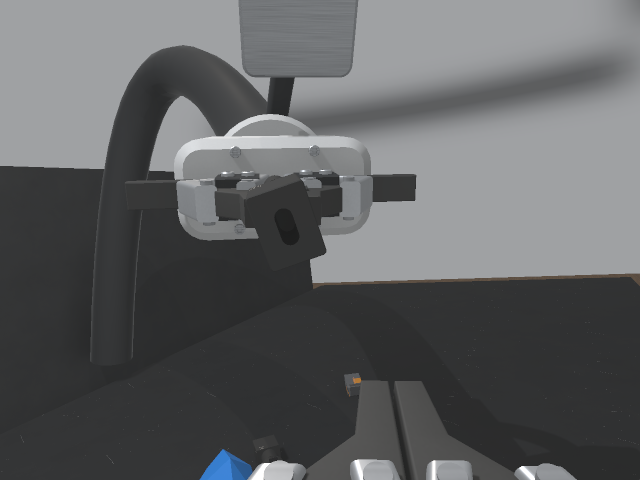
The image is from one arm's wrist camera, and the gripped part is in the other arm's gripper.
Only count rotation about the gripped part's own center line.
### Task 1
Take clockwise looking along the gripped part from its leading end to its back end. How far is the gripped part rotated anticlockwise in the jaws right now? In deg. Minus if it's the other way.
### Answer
17.5
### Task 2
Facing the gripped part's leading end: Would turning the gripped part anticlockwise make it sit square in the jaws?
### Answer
no
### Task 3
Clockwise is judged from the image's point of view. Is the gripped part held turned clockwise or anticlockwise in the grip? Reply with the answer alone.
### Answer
anticlockwise
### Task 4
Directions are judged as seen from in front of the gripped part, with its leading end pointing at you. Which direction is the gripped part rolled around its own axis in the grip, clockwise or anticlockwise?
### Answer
anticlockwise
